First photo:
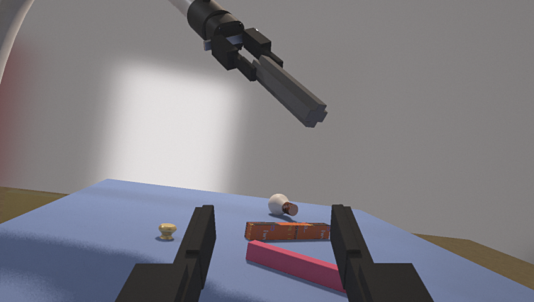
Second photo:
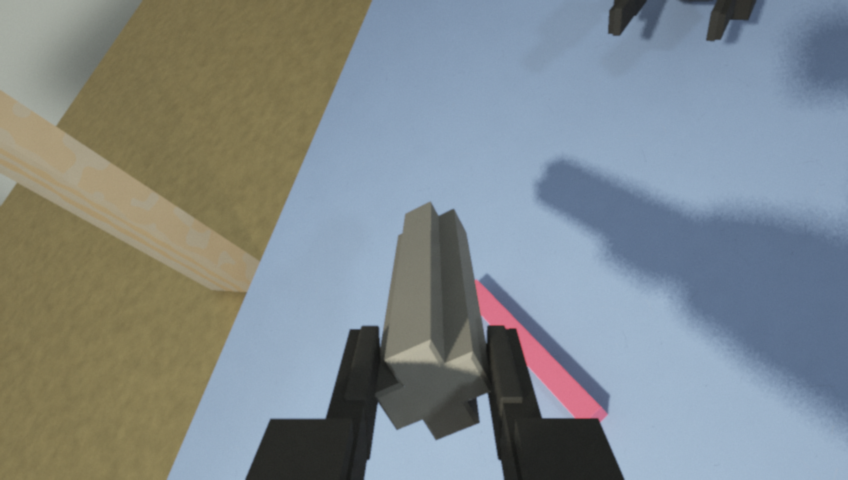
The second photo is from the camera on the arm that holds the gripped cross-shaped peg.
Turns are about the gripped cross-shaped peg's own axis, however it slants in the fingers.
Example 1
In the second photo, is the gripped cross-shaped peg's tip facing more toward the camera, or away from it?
Away
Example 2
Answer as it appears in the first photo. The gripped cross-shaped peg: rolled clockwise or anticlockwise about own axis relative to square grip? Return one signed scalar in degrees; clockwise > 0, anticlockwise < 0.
27
